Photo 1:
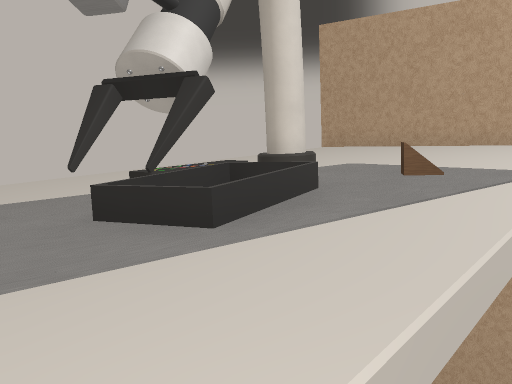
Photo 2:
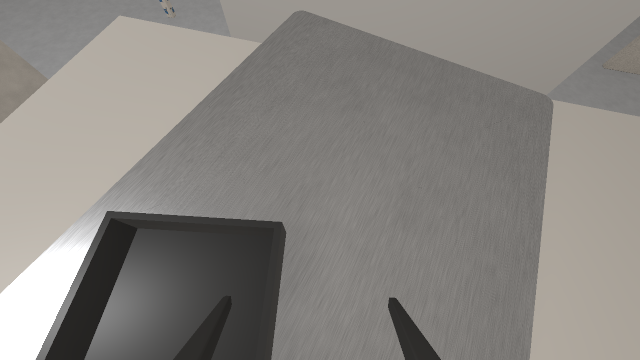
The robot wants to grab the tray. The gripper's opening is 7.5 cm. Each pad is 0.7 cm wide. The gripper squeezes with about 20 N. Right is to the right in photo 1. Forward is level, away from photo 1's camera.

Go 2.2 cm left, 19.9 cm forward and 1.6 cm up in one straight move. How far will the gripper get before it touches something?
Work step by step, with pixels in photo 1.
Path of the gripper's tip: [107, 170] to [137, 142]
Height above the table: 3.2 cm to 4.9 cm
Nothing is in the way.
Answer: All the way
